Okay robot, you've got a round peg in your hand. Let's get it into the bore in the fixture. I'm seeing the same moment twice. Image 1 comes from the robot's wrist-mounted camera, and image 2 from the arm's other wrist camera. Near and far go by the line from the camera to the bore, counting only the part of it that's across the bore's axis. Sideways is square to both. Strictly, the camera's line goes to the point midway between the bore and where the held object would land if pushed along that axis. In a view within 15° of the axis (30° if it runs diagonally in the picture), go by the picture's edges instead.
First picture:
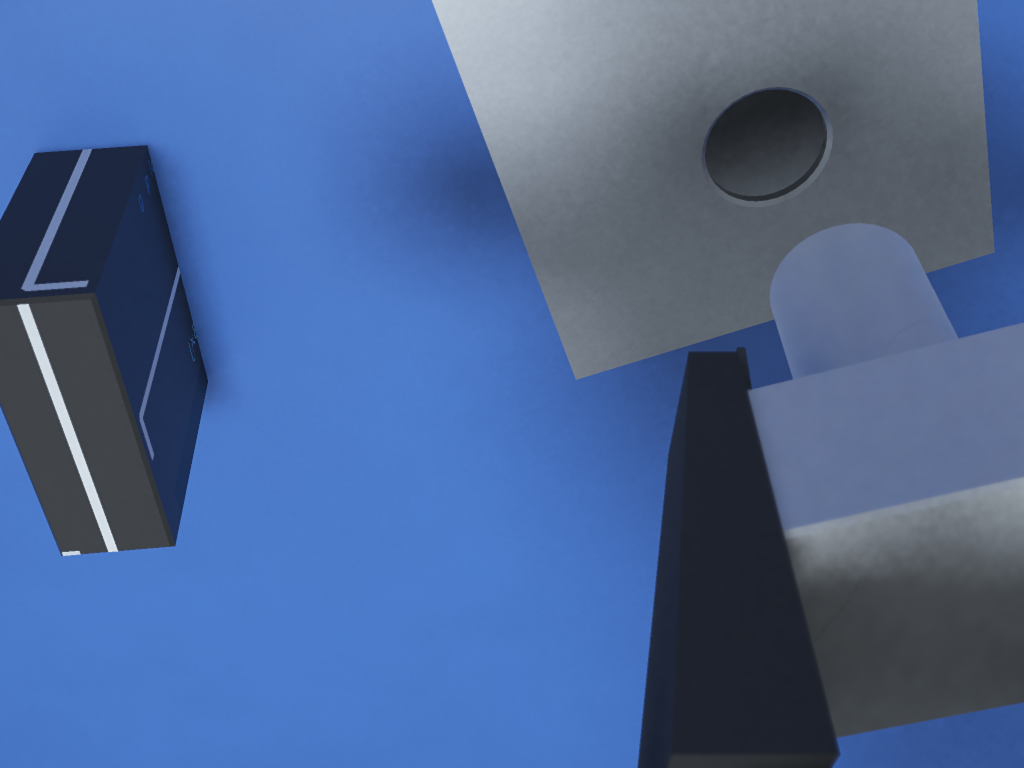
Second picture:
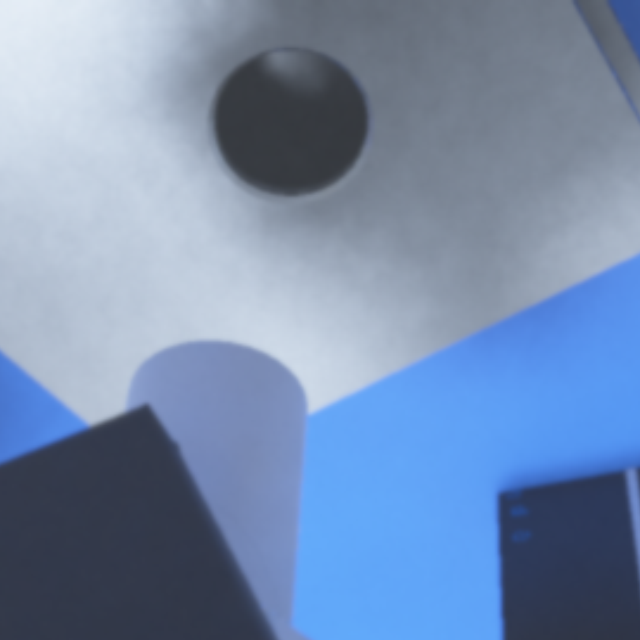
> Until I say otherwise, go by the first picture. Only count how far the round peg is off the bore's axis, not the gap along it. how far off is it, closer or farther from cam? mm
closer, 4.6 mm
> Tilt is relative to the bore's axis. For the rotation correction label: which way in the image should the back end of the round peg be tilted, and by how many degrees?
Right, 3.7°
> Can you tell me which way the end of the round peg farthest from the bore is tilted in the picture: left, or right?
Left
